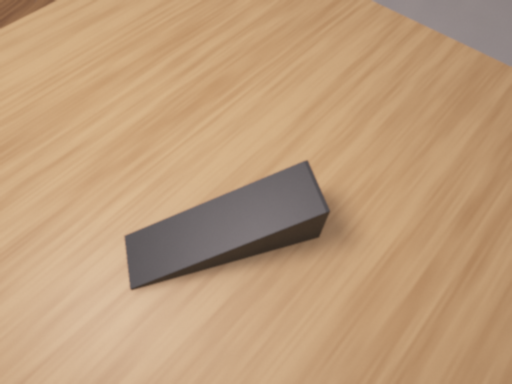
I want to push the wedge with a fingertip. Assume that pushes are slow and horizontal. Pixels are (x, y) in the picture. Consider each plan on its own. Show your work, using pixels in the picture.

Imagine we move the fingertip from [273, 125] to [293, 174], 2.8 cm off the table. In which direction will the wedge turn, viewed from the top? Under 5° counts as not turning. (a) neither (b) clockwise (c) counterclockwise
Center of mass: [246, 222]
Looking along the push, its line passes 2.8 cm left of the center of mass.
Pushing on the left turns it clockwise.
Answer: b

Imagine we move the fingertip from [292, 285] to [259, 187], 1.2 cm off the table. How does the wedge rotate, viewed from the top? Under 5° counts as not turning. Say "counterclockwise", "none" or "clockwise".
Center of mass: [246, 222]
Looking along the push, its line passes 1.2 cm right of the center of mass.
Pushing on the right turns it counterclockwise.
Answer: counterclockwise

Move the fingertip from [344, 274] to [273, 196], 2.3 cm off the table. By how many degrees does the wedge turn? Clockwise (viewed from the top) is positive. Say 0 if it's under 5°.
Center of mass: [246, 222]
Looking along the push, its line passes 1.7 cm right of the center of mass.
Pushing on the right turns it counterclockwise.
Answer: -29

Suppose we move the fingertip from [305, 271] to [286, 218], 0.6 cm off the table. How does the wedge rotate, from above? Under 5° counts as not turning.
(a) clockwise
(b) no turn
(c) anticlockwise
Center of mass: [246, 222]
Looking along the push, its line passes 2.2 cm right of the center of mass.
Pushing on the right turns it counterclockwise.
Answer: c

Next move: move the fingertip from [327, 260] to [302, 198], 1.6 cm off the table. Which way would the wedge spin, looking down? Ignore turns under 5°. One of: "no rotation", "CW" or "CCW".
Center of mass: [246, 222]
Looking along the push, its line passes 3.2 cm right of the center of mass.
Pushing on the right turns it counterclockwise.
Answer: CCW
